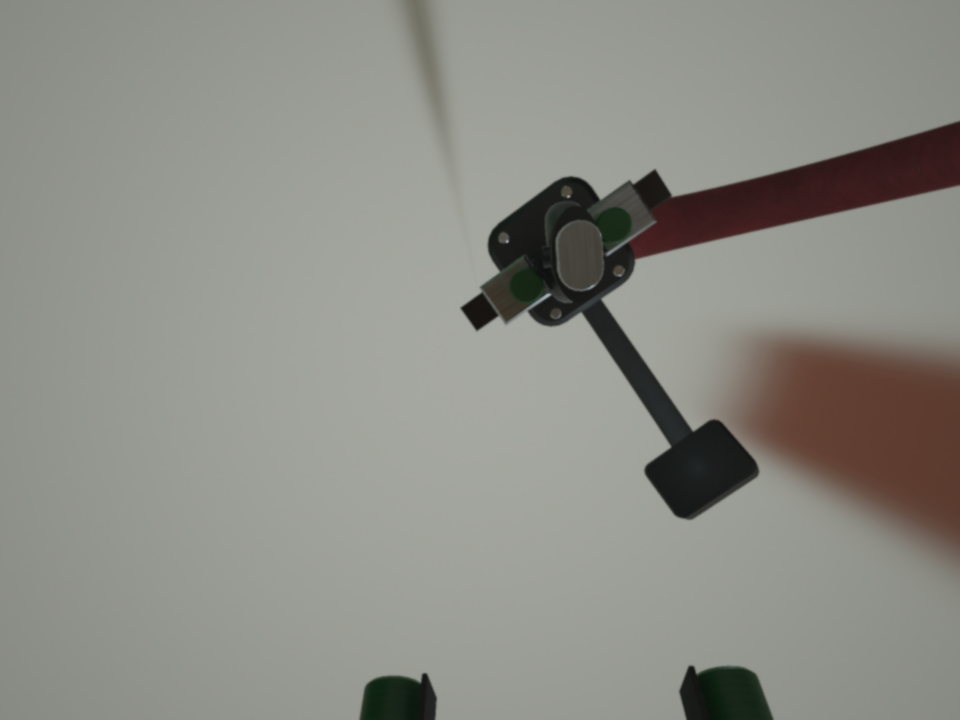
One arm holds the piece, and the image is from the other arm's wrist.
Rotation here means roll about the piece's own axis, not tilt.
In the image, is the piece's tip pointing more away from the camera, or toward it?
toward
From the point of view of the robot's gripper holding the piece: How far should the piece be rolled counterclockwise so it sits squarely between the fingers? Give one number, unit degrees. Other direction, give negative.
-30
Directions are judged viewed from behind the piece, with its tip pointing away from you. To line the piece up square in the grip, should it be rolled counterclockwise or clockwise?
clockwise
